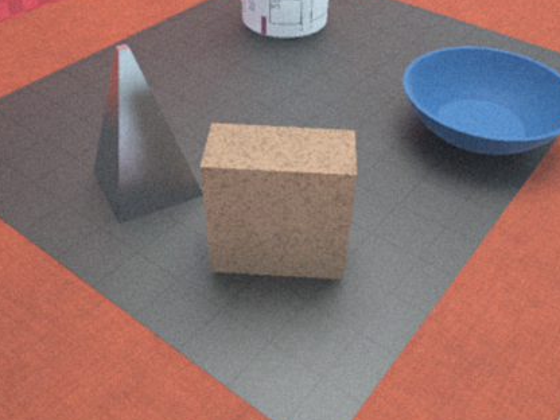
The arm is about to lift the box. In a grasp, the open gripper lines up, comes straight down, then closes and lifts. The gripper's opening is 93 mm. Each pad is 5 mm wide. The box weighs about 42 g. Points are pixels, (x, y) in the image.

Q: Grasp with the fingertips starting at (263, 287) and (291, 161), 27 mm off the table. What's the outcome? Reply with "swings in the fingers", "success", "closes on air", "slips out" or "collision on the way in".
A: success
